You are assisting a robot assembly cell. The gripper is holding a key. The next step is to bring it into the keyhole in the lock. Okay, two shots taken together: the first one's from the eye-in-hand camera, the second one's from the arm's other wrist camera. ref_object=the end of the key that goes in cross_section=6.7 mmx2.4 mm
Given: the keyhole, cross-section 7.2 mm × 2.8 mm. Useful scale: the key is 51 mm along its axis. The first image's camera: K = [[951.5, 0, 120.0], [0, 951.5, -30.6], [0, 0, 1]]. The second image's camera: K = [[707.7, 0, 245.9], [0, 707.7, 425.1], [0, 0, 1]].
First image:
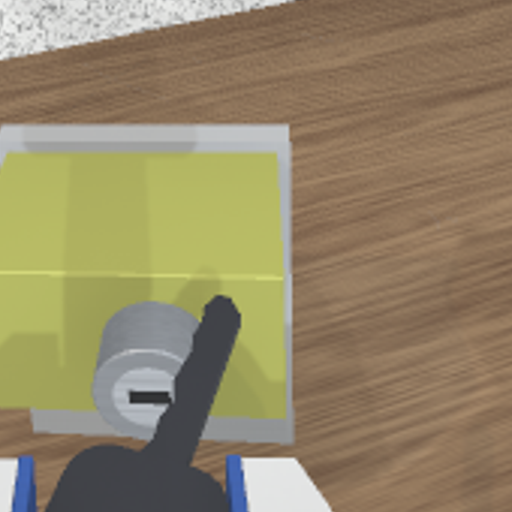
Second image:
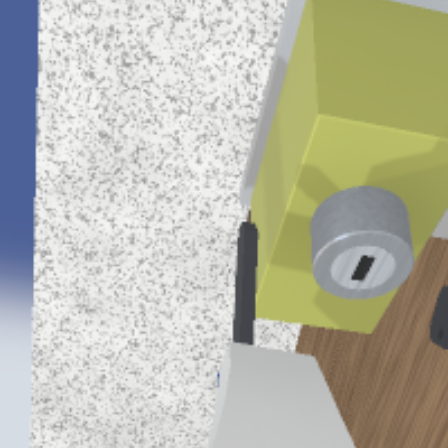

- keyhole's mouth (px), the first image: [149, 397]
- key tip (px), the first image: [223, 302]
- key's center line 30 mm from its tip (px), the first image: [160, 463]
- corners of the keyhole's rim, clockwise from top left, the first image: [128, 390], [170, 391], [171, 405], [129, 403]
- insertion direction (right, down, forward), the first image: [0.12, -0.35, 0.93]
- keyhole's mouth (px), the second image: [362, 268]
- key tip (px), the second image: [247, 225]
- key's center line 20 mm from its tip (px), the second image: [242, 334]
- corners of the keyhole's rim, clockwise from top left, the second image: [362, 254], [376, 257], [363, 281], [350, 279]
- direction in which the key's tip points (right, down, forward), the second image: [0.04, -0.96, 0.27]
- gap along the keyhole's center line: 7 mm
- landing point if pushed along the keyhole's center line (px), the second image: [247, 195]
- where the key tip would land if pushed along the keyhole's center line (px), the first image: [224, 271]
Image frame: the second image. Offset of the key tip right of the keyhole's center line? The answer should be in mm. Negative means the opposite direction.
-21
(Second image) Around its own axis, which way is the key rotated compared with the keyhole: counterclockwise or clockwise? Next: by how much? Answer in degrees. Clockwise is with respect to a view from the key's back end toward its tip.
clockwise, 3°
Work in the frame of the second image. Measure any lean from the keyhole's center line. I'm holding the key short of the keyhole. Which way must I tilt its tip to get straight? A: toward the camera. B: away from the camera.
B
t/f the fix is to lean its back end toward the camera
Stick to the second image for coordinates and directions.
true
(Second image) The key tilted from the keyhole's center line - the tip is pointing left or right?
right
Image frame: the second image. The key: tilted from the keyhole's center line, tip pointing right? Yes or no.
yes
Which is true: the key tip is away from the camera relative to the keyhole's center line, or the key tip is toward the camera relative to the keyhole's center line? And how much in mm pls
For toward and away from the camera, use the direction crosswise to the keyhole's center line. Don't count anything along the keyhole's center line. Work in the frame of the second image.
toward, 21 mm
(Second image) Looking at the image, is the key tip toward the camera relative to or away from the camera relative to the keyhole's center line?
toward
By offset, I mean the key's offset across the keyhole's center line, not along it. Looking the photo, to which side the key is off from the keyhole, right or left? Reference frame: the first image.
Right
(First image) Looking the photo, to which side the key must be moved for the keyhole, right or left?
Left
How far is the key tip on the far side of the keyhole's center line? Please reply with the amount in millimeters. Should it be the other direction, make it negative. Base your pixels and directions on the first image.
-27
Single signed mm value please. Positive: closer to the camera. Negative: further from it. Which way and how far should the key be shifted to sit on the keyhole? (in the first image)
-27
